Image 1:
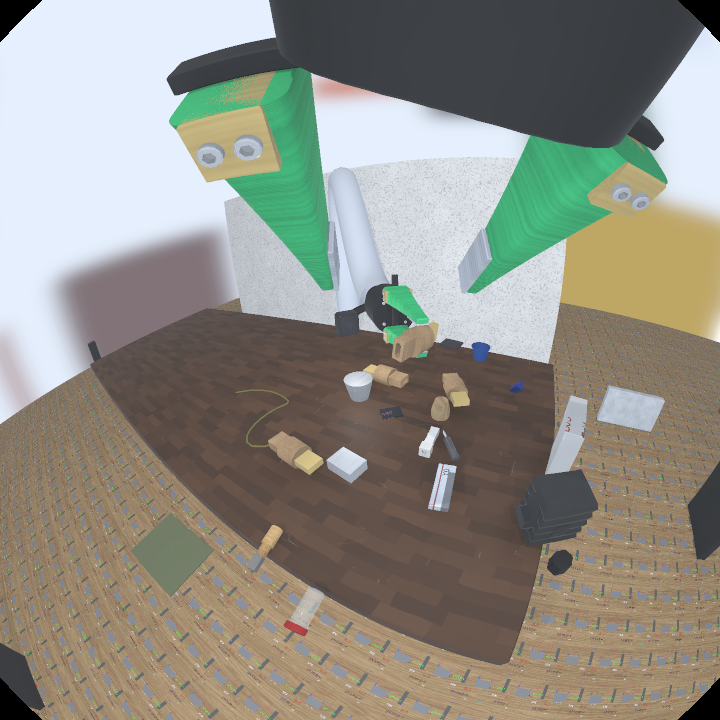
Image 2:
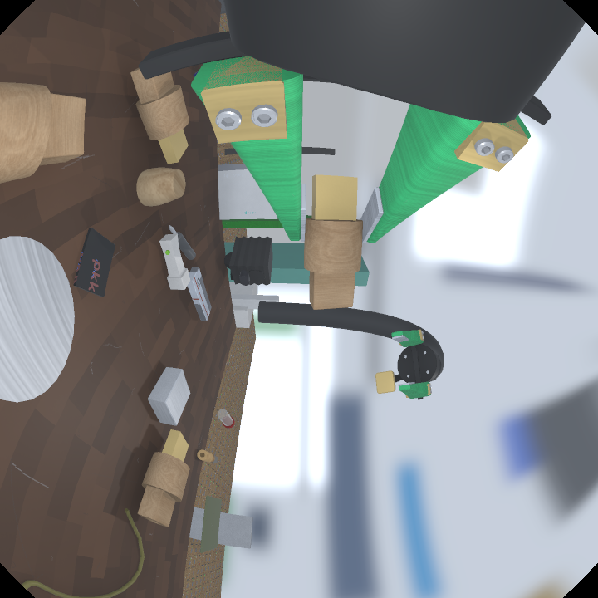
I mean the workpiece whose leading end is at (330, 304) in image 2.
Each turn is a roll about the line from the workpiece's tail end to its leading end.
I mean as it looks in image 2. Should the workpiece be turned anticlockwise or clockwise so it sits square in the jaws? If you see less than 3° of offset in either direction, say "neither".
Clockwise
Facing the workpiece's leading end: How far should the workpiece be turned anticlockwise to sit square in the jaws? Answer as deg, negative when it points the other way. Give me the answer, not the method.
9
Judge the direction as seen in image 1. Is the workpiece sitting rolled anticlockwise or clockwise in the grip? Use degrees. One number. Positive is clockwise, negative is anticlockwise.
9
